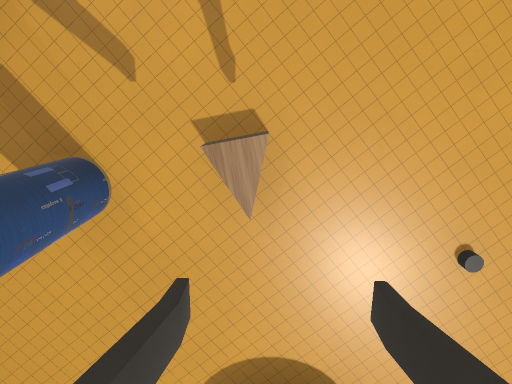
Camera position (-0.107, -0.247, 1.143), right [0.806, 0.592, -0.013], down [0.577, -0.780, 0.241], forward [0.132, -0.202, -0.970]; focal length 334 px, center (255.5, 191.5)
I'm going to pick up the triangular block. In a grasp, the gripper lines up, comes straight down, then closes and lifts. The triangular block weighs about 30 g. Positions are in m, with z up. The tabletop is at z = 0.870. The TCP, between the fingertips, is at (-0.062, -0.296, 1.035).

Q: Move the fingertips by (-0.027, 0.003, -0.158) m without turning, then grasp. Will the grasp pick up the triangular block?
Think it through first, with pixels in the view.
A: Open fingertips: (204, 169) and (285, 170)
Their height above the table: 0.007 m
Way in: clear.
The fingers overlap it by 0.024 m from their tips.
Width at the pads: 0.034 m
Once gripped, the pads press on it about 20° from head-on.
Weight: about 30 g
Center of mass: (241, 164), 0.006 m horizontally from the middle of where it's gripped
The pads can hold that.
Answer: Yes

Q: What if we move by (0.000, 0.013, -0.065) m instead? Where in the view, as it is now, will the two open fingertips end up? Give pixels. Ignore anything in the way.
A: (227, 215) and (349, 217)

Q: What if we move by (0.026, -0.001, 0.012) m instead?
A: (242, 361) and (439, 365)
